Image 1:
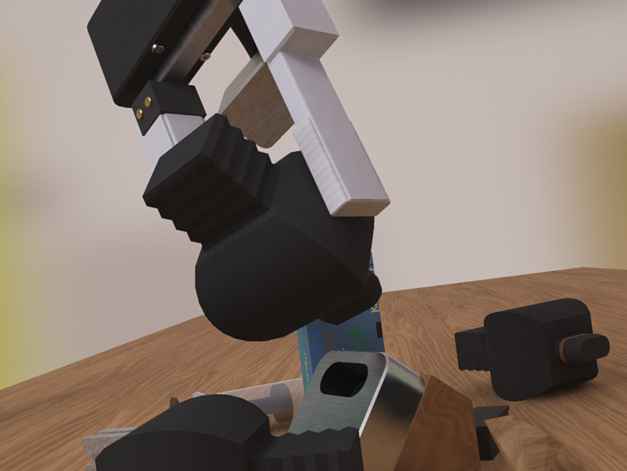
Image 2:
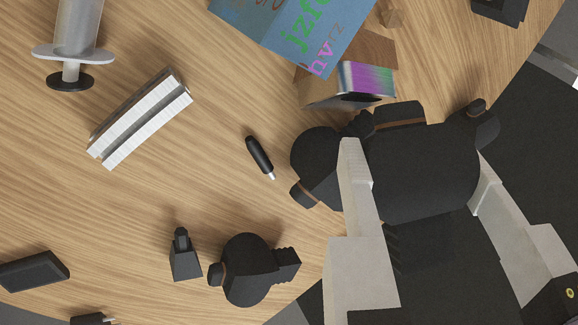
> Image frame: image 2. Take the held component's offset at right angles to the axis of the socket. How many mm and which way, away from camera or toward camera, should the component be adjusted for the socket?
17.5 mm away from the camera.

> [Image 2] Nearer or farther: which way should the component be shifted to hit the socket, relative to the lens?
Farther

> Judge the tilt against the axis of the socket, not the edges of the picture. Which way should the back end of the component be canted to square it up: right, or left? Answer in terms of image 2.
It should be canted left.

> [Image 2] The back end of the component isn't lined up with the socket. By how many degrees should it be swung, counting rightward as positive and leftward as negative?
-6°

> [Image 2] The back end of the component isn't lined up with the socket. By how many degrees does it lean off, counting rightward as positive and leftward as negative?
+6°

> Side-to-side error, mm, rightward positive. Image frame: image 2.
19.6 mm
